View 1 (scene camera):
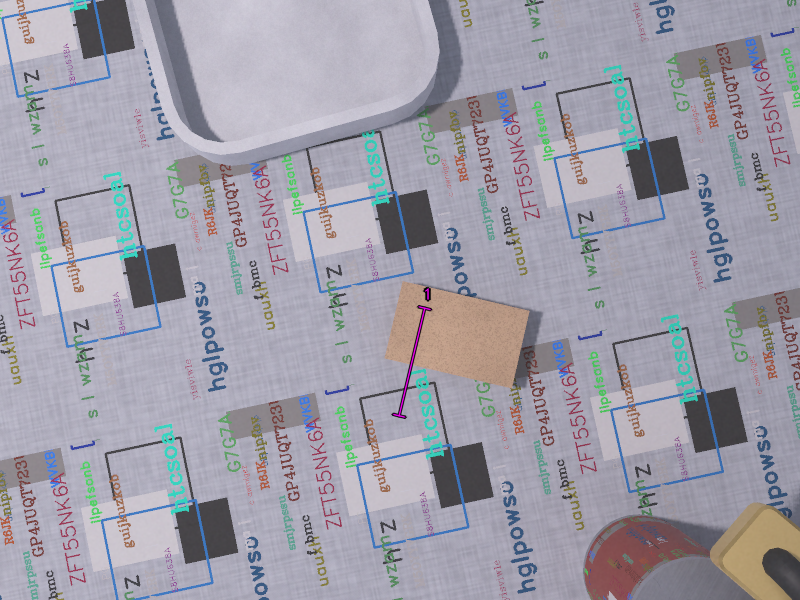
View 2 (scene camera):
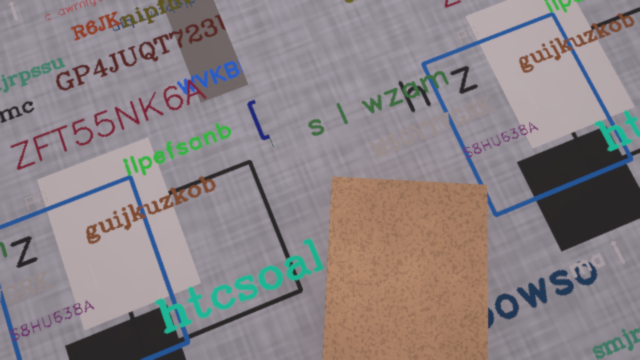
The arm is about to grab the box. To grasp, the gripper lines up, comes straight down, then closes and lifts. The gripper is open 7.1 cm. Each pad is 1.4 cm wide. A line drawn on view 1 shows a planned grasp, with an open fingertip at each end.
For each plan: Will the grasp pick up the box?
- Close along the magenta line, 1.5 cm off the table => No
